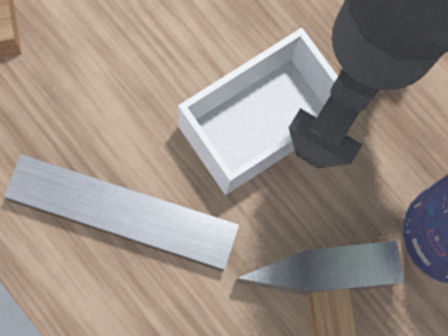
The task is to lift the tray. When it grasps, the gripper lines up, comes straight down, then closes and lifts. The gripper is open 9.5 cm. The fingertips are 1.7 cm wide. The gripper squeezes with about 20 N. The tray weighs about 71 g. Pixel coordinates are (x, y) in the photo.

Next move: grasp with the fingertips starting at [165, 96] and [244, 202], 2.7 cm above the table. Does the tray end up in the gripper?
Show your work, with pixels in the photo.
Way in: clear.
The fingers overlap it by 2.3 cm from their tips.
Width at the pads: 6.2 cm
Once gripped, the pads press on it head-on.
Weight: about 71 g
Center of mass: [262, 115], 4.9 cm horizontally from the middle of where it's gripped
The pads can hold that.
Answer: Yes.
